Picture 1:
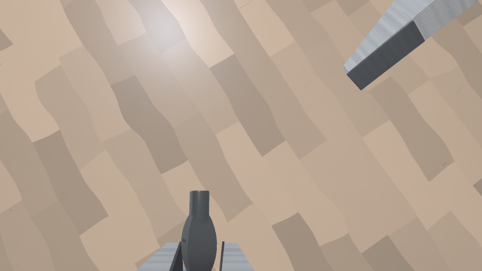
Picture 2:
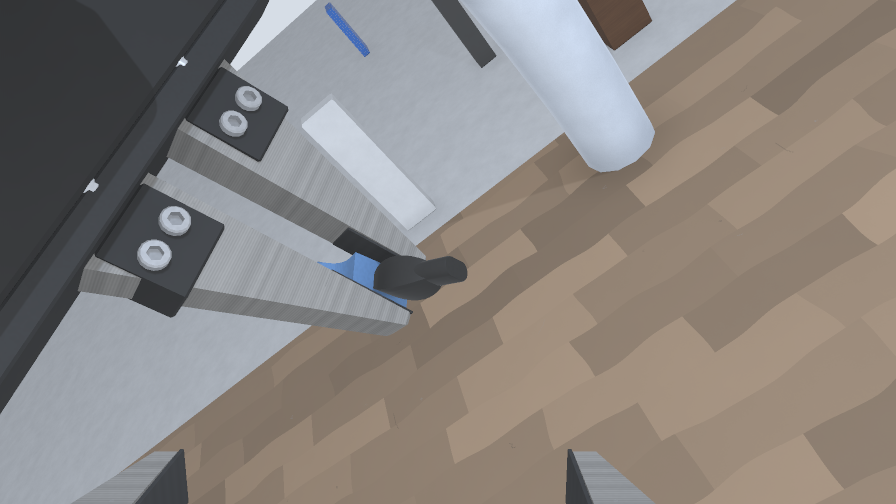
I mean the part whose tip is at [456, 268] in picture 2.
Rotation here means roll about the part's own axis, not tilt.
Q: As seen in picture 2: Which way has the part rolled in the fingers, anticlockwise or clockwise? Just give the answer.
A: anticlockwise
